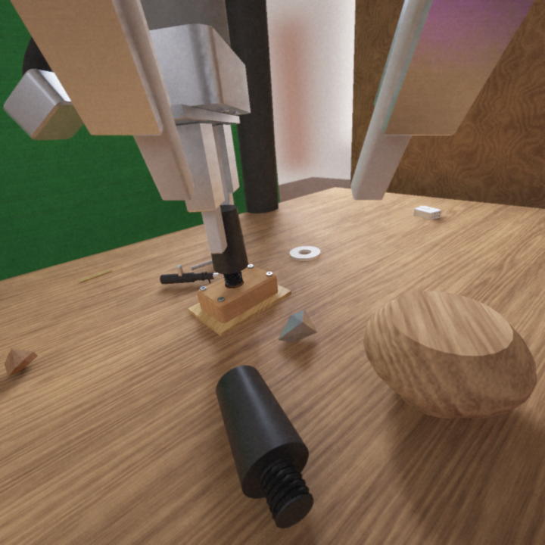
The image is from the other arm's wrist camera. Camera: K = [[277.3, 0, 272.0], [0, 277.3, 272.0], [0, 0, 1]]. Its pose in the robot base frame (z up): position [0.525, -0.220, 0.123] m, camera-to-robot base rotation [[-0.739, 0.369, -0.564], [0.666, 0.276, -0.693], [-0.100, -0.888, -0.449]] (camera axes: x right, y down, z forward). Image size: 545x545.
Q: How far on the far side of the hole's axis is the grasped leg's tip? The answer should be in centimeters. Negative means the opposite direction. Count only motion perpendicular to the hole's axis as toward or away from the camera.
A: 0.0
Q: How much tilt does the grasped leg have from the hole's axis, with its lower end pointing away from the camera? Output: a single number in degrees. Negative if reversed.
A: 0
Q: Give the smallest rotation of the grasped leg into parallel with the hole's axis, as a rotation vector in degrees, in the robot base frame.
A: [0, 0, 0]
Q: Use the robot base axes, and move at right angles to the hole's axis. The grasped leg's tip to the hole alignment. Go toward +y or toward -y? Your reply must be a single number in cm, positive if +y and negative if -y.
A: 0.0
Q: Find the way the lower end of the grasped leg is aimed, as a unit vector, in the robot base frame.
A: [0.00, 0.00, -1.00]
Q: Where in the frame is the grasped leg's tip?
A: (234, 282)
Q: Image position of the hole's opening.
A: (234, 283)
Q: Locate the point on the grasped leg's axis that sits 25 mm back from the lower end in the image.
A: (229, 255)
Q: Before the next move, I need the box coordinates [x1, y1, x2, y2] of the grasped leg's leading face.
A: [225, 278, 242, 286]
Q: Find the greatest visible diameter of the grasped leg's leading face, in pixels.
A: 17
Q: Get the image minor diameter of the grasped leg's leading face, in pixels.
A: 8
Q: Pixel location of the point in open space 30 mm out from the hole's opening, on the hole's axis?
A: (228, 251)
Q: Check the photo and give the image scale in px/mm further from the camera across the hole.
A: 0.5
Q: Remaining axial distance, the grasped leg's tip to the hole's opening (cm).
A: 0.2 cm
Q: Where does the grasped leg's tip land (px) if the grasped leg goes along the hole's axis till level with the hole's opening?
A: (234, 283)
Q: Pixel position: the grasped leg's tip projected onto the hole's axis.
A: (234, 282)
